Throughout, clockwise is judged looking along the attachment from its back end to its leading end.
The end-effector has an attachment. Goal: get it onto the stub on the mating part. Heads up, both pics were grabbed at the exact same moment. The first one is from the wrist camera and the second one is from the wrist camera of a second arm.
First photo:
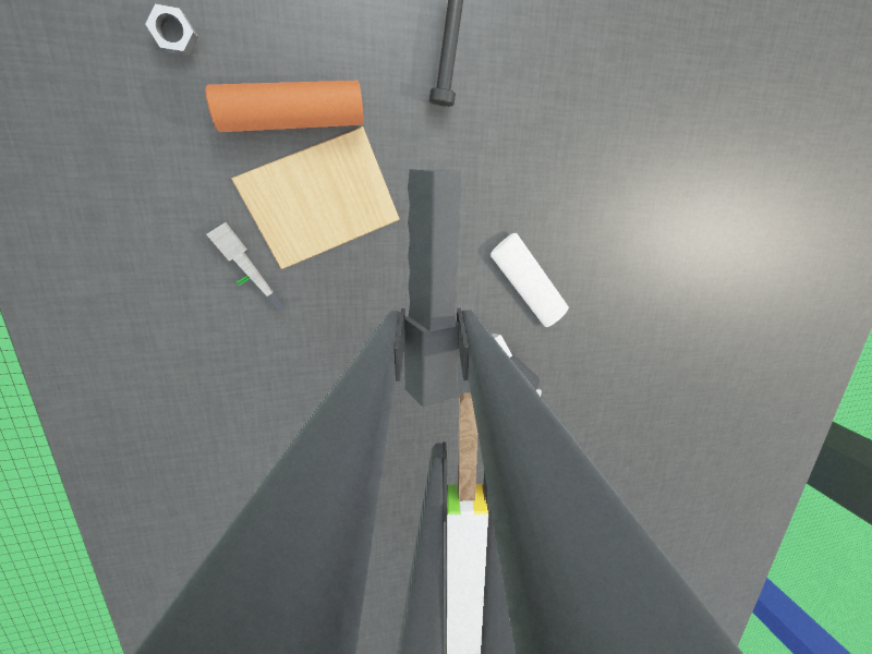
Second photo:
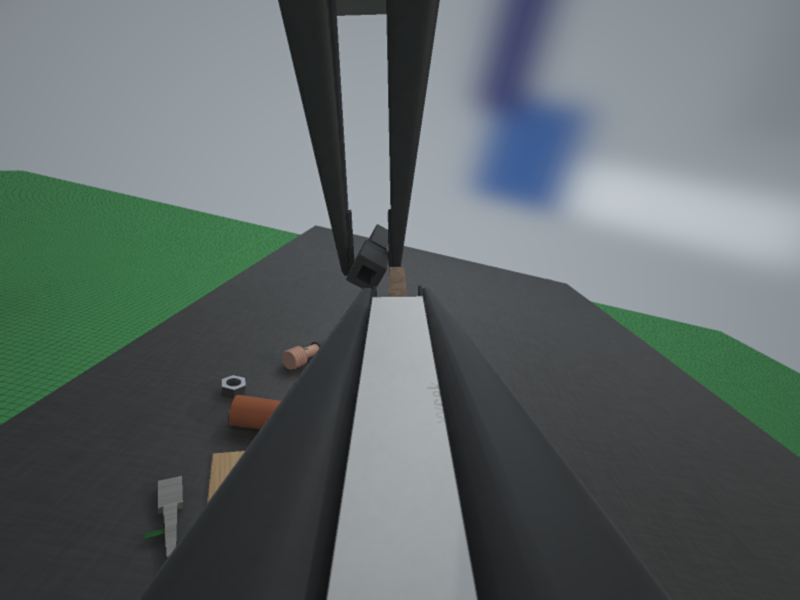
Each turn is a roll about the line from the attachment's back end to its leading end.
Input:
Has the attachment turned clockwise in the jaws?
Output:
no
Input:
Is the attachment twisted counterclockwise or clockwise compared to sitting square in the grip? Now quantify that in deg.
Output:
counterclockwise, 30 degrees
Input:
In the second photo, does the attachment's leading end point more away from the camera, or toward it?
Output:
toward
